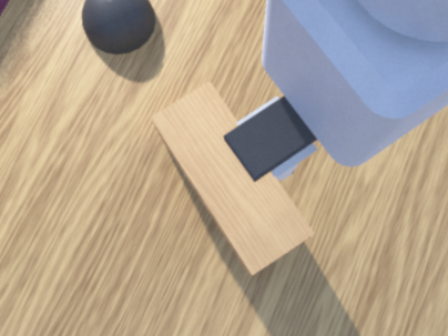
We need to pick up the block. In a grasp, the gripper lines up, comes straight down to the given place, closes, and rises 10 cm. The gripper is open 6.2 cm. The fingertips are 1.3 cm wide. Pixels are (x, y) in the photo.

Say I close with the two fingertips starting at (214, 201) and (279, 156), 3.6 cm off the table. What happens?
A finger hits the block on the way in.
